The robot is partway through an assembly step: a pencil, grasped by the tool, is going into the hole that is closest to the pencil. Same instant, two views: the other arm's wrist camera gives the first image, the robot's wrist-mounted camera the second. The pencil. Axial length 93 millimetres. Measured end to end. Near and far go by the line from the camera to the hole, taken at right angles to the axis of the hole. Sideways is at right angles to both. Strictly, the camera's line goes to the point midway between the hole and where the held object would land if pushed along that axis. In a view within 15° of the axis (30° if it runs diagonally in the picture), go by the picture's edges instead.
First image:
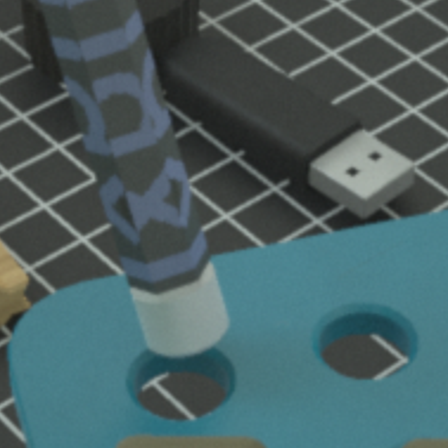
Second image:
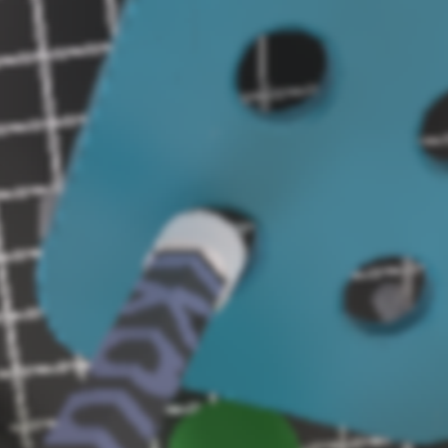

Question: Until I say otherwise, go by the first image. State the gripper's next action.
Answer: Swing the pencil's back end 13 degrees right and 17 degrees towards the camera, pivoting on its leading end. Shift the pencil 1.2 mm left and 3.1 mm towards the camera. Then push it straight in.
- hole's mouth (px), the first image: (181, 379)
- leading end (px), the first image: (190, 338)
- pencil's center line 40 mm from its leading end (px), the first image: (100, 41)
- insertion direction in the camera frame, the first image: [-0.01, 0.77, 0.64]
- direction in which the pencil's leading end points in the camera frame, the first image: [0.23, 0.89, 0.40]
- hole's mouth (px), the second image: (214, 252)
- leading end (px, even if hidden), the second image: (203, 246)
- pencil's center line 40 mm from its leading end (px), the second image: (107, 428)
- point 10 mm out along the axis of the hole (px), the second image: (226, 288)
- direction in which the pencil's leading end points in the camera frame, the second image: [0.38, -0.49, 0.79]
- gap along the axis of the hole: 3.9 mm
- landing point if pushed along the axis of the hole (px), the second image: (199, 233)
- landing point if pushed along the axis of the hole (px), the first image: (190, 360)
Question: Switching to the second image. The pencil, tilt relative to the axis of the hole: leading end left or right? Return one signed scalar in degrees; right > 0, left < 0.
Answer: 21
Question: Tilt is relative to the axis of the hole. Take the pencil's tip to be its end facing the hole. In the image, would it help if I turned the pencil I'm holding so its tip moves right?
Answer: No
